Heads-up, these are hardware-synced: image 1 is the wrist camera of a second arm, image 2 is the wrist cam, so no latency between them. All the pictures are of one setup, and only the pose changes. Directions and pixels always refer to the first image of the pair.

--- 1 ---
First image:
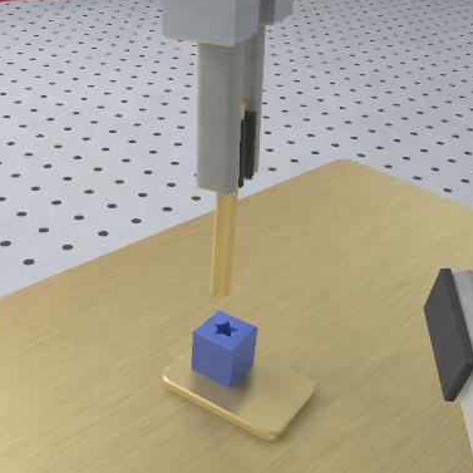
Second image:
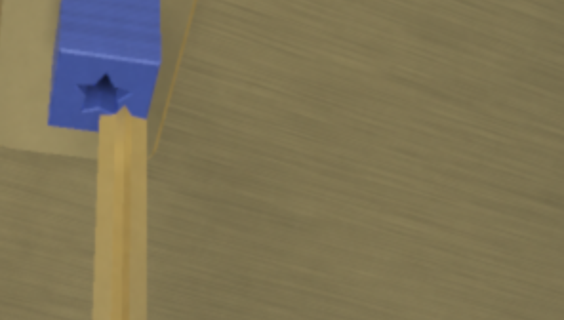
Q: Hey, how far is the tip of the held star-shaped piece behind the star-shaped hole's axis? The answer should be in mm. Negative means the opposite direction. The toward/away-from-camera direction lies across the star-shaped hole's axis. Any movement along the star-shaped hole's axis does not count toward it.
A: 5.1
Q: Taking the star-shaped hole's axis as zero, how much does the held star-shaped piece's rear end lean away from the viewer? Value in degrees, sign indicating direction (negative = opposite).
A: 0
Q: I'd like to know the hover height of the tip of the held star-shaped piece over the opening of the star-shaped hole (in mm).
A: 11.6 mm

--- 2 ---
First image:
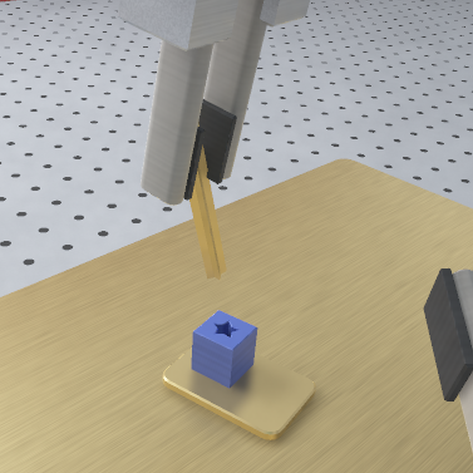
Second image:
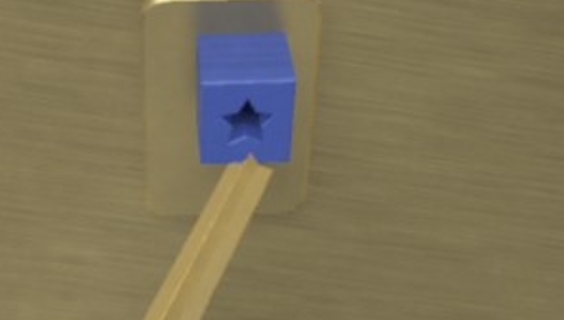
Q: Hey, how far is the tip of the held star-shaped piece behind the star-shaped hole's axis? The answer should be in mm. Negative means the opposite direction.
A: 1.5
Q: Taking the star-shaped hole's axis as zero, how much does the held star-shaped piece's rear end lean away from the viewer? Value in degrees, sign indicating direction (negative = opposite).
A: -19
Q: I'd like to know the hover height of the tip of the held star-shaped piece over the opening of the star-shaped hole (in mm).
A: 23.5 mm

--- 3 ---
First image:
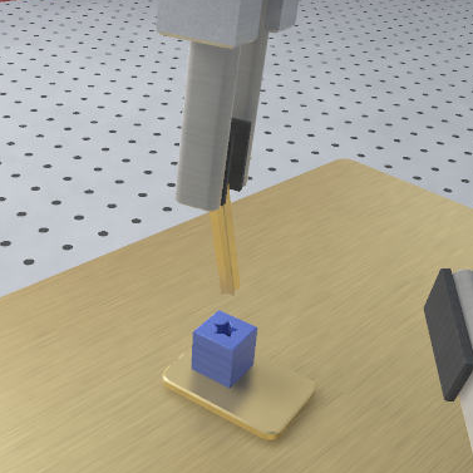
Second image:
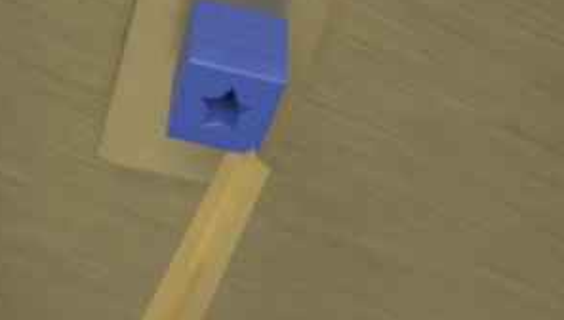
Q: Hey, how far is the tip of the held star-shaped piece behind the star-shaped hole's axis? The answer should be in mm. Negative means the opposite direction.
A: 4.3
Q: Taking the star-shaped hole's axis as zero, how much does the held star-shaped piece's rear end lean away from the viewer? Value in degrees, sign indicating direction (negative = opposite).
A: -13
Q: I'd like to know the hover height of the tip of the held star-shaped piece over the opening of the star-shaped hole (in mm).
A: 14.9 mm

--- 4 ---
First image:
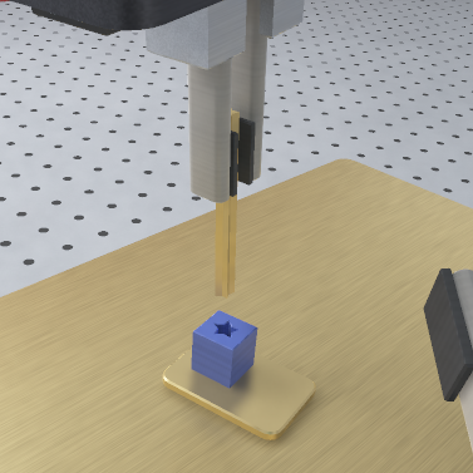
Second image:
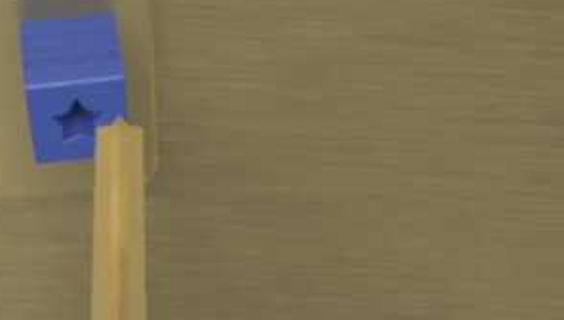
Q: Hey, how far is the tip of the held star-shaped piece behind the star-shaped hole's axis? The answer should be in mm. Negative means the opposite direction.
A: 8.4
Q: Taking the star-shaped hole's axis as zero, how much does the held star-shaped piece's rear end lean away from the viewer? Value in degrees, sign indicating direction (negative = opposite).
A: -6
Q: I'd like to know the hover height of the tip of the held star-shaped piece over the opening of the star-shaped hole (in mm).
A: 10.5 mm

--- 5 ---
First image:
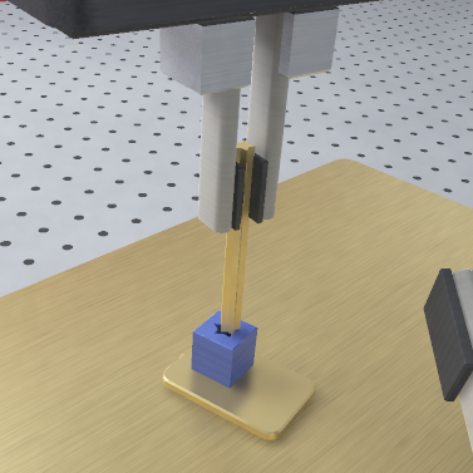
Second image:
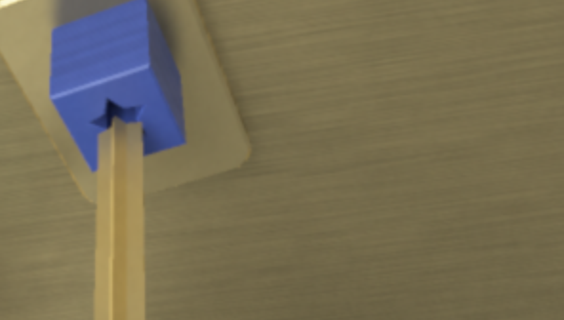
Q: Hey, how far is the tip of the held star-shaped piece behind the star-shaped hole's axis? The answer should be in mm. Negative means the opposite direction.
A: -0.8
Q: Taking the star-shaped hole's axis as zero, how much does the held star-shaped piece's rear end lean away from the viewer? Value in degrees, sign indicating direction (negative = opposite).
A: -1
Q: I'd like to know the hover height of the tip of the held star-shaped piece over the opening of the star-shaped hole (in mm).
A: 1.0 mm
